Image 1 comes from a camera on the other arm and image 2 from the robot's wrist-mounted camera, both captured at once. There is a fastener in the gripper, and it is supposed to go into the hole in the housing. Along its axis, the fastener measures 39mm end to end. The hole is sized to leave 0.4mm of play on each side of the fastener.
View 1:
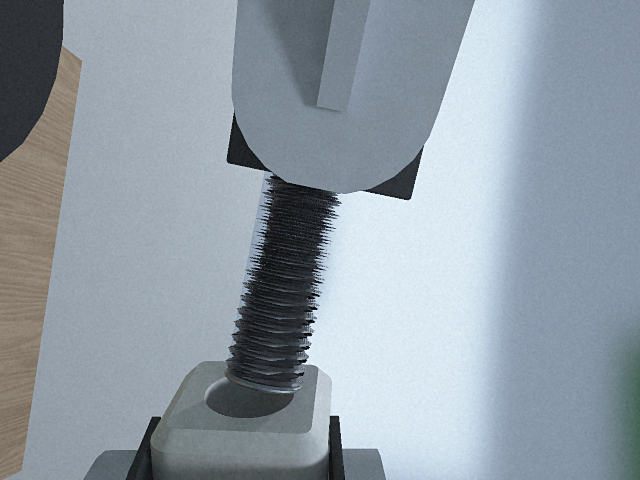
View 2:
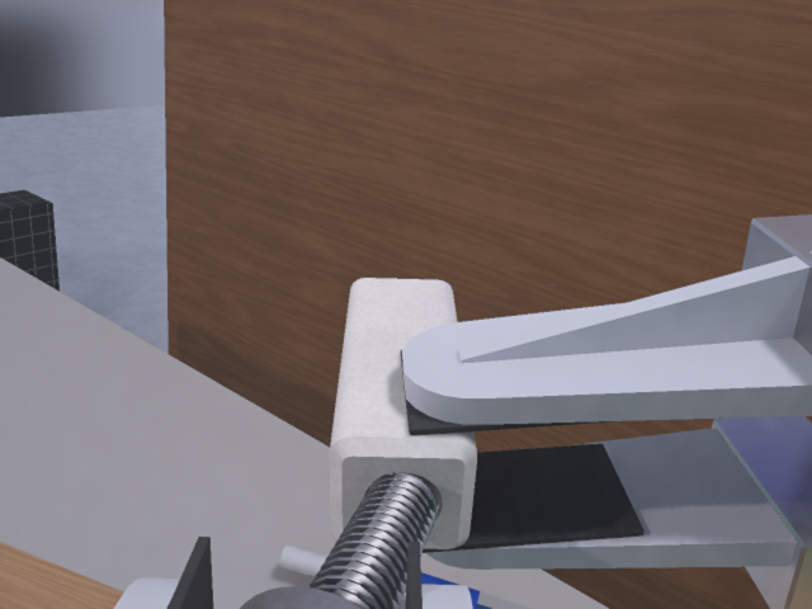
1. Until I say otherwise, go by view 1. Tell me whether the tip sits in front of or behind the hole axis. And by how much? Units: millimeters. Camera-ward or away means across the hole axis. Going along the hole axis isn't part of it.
0.2 mm in front

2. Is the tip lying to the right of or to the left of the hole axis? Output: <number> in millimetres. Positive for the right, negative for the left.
1.6

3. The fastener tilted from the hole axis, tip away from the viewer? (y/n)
No

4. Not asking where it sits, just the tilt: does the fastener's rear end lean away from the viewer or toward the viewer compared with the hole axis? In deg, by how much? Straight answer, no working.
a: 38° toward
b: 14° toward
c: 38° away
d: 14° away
d

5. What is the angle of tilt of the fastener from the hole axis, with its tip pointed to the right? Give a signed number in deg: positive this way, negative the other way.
-13

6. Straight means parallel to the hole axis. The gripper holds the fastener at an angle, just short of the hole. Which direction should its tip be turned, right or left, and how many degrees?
Right, 13 degrees
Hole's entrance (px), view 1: (249, 393)
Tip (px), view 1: (262, 382)
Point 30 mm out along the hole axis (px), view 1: (244, 146)
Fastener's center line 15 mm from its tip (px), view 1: (288, 261)
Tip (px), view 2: (402, 503)
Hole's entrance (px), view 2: (402, 504)
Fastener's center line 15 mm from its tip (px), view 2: (368, 571)
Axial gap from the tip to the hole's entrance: 1.6 mm
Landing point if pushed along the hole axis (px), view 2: (402, 495)
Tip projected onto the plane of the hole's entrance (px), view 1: (262, 393)
